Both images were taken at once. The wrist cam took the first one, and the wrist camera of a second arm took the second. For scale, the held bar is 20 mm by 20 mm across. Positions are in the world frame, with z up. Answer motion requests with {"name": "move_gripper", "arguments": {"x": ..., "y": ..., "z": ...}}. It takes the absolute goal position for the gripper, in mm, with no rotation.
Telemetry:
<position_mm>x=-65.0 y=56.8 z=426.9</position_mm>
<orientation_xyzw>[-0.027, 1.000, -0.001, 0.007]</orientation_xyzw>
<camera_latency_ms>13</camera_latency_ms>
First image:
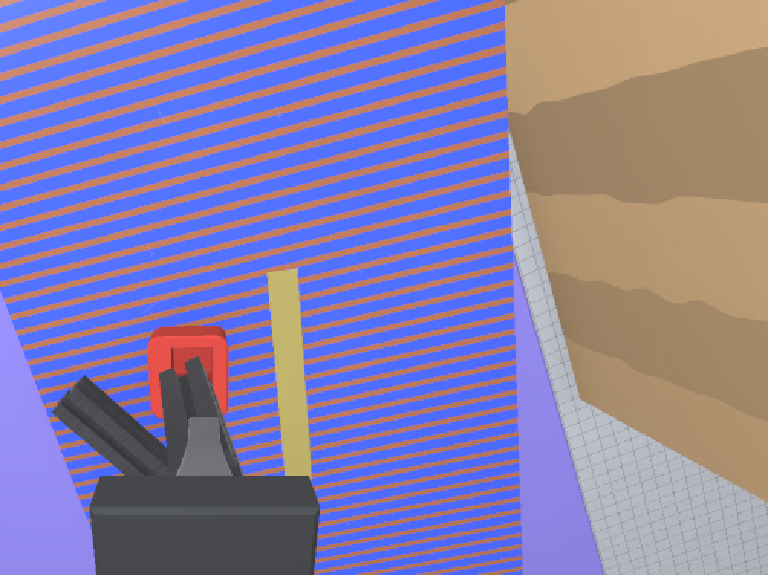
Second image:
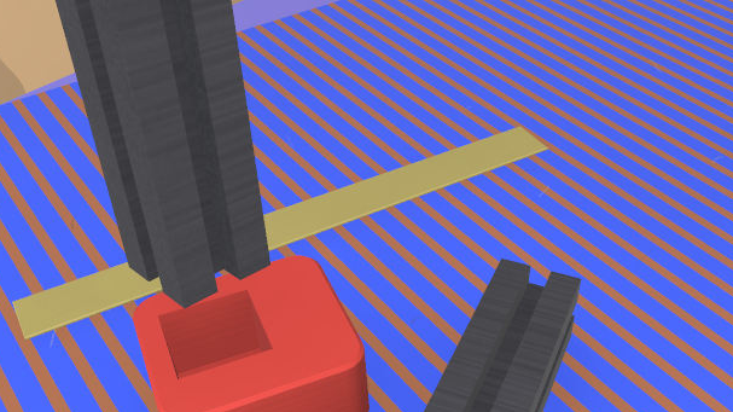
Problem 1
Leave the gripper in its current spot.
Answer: {"name": "move_gripper", "arguments": {"x": -65.0, "y": 56.8, "z": 426.9}}
